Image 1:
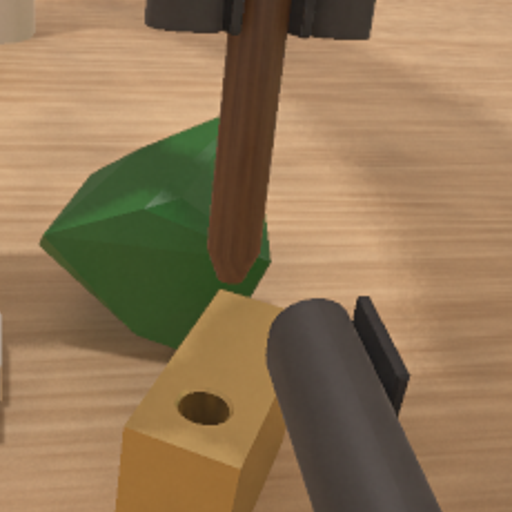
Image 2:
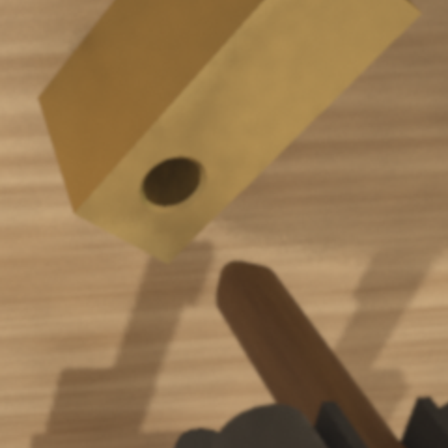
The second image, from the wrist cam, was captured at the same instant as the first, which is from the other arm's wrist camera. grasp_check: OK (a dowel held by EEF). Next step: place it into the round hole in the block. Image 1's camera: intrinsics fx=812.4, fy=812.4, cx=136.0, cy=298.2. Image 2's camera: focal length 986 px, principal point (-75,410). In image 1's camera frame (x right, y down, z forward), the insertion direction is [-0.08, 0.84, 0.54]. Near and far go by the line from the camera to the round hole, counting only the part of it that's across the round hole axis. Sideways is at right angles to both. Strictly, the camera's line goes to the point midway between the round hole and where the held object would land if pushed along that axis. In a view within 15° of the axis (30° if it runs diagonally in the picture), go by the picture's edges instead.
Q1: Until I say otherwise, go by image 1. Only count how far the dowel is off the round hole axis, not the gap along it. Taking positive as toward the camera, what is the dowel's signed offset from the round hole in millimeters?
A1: -3.2 mm
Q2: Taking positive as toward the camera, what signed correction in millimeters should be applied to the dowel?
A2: +3.2 mm
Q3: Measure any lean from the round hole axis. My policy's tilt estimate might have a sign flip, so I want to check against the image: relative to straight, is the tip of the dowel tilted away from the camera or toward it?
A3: The tip is tilted toward the camera.
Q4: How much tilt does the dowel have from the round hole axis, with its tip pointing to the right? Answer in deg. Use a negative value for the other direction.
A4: 3
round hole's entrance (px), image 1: (204,405)
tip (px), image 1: (230,279)
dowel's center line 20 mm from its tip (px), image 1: (242,165)
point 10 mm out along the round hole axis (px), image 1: (211,362)
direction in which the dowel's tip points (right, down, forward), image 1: [-0.06, 0.92, 0.39]
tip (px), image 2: (233,273)
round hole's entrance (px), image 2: (173,185)
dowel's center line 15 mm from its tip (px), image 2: (271,329)
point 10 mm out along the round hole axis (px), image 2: (189,222)
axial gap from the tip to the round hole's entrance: 26.0 mm
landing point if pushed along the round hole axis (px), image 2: (186,170)
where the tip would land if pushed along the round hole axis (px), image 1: (210,395)
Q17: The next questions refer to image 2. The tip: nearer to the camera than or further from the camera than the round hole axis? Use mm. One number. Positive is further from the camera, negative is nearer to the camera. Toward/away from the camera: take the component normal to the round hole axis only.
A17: -1.5
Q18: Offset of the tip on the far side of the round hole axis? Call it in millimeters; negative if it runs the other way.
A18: -1.5
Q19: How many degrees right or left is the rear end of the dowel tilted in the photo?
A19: 5° right.
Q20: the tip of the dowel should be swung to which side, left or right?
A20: right
